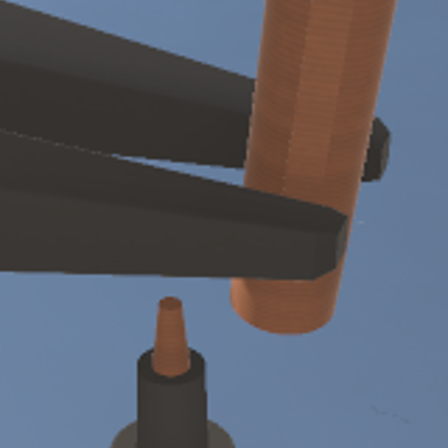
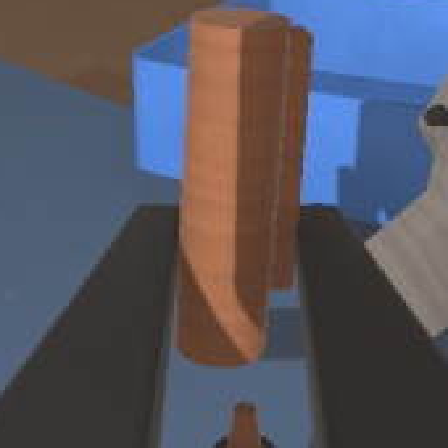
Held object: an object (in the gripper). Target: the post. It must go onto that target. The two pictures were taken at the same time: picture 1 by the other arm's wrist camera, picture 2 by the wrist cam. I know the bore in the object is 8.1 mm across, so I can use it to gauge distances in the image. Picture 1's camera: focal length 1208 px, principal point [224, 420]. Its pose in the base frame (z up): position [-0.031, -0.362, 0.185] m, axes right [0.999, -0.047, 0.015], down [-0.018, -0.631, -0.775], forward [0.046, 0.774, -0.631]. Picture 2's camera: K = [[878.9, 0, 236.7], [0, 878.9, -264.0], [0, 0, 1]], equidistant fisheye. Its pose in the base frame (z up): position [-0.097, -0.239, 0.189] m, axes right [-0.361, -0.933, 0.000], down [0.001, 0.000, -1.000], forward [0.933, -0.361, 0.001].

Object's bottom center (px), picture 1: [282, 302]
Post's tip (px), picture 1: [170, 303]
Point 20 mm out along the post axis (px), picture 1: [167, 106]
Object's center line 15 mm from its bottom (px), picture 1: [304, 166]
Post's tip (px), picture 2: [244, 409]
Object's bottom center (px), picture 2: [219, 345]
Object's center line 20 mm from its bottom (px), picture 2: [229, 192]
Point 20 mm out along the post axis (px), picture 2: [245, 260]
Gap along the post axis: 0.7 mm
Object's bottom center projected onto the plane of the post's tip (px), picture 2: [219, 349]
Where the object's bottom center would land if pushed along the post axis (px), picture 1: [281, 308]

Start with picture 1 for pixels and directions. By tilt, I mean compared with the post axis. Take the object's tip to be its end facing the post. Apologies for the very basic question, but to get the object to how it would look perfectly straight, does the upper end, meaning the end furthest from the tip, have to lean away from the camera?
Yes

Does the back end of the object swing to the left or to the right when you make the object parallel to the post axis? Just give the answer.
Left

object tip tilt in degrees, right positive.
-4
